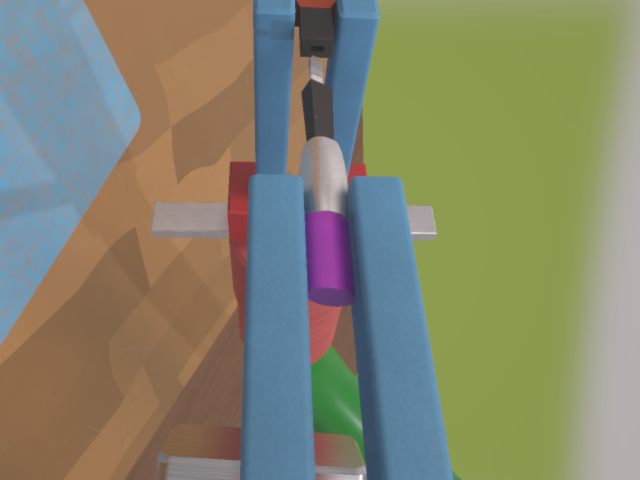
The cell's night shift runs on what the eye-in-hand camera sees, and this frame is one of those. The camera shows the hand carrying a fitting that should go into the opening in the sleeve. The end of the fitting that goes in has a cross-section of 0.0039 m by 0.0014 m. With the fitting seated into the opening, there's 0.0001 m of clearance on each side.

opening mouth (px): [317, 48]
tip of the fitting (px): [314, 57]
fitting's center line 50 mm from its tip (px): [324, 200]
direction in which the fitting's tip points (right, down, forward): [-0.05, -0.82, 0.57]
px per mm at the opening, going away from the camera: 3.1
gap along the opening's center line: 2.4 mm
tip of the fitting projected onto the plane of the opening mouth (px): [314, 52]
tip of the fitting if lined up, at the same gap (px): [317, 54]

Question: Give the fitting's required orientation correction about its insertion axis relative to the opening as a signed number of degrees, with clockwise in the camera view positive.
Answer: -25.6°

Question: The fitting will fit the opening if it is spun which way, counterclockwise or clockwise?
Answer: counterclockwise

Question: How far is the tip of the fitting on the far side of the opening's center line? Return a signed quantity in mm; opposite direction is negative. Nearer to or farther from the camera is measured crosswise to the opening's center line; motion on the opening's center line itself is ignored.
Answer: 1.0

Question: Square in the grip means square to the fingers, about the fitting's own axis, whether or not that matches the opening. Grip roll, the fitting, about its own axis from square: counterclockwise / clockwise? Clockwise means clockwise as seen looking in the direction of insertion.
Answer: clockwise

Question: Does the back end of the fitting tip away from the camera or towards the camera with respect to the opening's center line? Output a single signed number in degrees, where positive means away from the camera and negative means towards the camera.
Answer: 0.0
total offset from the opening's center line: 1.3 mm
